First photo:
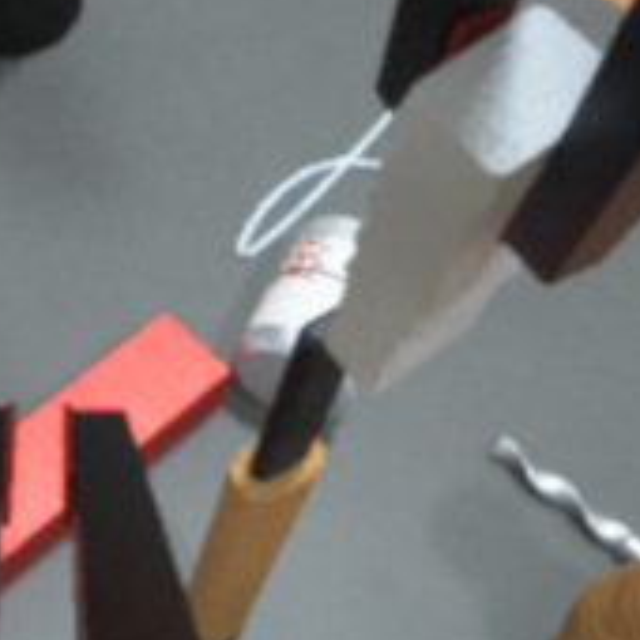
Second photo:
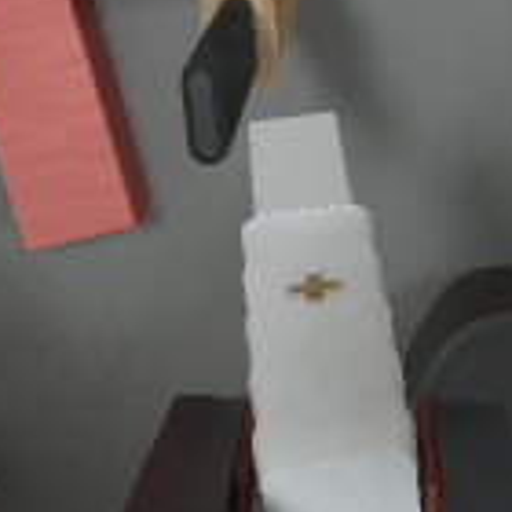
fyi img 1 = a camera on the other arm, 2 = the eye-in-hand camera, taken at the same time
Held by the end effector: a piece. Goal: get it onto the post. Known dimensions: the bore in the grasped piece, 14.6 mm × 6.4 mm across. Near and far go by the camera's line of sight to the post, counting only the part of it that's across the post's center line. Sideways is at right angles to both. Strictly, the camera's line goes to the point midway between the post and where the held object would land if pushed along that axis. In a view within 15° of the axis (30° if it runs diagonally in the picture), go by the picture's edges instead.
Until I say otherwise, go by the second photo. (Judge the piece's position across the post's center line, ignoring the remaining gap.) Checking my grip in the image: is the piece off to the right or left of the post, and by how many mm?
Right, 13.4 mm

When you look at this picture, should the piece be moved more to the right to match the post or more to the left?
left

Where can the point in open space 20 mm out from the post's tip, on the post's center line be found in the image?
[184, 159]

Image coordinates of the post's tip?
[204, 115]

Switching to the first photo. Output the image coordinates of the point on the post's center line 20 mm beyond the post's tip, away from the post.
[369, 244]

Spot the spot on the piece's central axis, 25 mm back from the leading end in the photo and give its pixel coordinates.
[435, 257]

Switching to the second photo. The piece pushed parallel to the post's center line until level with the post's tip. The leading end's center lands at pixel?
[307, 148]

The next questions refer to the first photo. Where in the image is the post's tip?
[337, 319]

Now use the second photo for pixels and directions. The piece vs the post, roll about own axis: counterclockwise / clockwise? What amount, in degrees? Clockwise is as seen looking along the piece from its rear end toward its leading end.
Counterclockwise, 1°

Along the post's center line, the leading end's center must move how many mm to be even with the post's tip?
17.1 mm

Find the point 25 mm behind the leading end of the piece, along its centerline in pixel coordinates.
[315, 301]

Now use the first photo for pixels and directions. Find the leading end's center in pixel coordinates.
[396, 334]

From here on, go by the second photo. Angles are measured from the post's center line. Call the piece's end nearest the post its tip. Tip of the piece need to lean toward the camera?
No

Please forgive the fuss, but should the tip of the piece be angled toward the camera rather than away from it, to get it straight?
No

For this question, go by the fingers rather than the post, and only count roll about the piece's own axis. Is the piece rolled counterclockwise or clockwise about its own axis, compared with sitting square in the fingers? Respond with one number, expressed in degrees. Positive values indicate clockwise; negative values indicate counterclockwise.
-7

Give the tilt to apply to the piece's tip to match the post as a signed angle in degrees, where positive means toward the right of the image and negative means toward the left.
+9°

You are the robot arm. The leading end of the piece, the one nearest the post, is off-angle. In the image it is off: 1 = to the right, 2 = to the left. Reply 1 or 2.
2

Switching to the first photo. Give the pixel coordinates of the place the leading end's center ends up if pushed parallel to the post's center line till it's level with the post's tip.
[366, 394]

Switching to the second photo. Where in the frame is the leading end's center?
[300, 188]
